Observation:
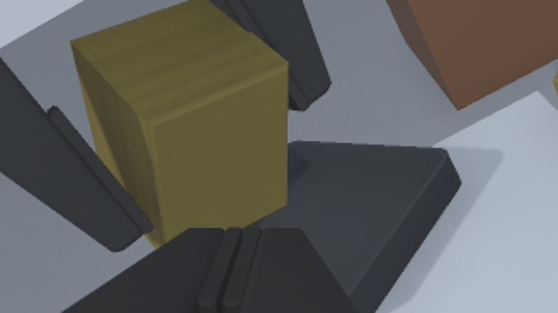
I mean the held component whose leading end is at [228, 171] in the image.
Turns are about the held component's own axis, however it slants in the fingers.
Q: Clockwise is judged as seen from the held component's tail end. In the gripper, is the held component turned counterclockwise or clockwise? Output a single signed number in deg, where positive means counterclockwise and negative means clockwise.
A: 18
